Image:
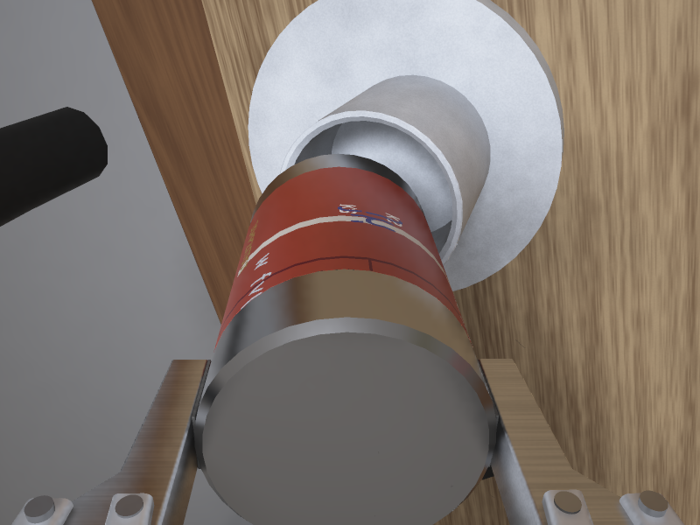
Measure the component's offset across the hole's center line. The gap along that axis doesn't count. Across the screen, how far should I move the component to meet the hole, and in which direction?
5 mm to the right
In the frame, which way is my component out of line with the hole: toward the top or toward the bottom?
bottom
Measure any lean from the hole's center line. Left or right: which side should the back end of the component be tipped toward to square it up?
Left
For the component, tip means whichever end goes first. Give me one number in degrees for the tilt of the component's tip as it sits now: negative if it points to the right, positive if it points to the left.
+21°
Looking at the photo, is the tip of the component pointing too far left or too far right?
It's pointing too far left.
